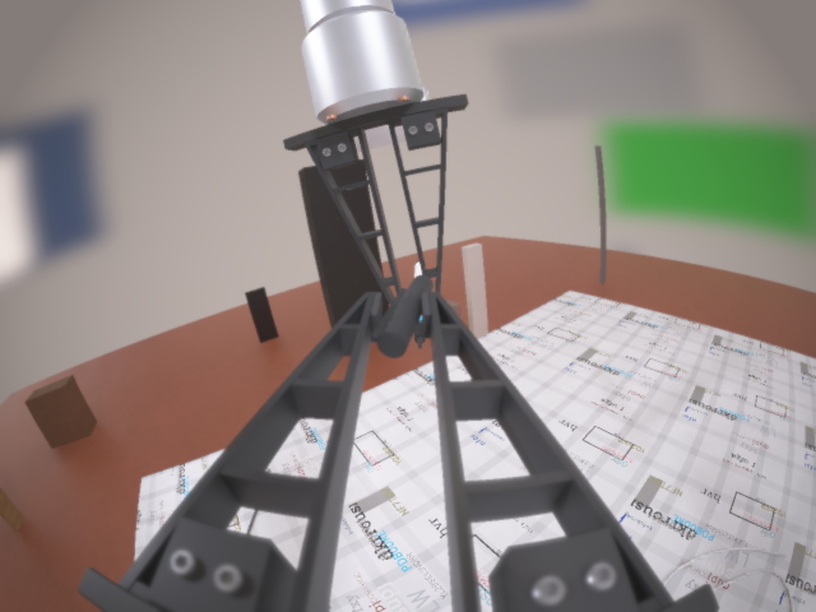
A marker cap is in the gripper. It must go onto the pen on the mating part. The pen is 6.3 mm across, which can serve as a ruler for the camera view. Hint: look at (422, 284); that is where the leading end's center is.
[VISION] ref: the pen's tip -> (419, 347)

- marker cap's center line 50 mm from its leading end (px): (392, 343)
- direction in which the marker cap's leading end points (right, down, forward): [0.23, -0.43, 0.87]
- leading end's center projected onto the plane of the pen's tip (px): (422, 283)

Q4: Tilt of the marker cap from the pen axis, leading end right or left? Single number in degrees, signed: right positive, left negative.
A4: 11

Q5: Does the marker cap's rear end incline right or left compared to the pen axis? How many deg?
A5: left, 11 degrees

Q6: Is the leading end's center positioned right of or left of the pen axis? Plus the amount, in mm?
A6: right, 1.4 mm

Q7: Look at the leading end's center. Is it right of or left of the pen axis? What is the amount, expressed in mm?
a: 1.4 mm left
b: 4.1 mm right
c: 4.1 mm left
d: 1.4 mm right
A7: d

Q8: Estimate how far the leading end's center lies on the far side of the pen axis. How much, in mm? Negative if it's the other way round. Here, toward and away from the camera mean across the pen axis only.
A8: -34.1

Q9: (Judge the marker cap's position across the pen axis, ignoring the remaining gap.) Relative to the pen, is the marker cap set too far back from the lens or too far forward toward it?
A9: Too far forward toward the lens, 34.1 mm.
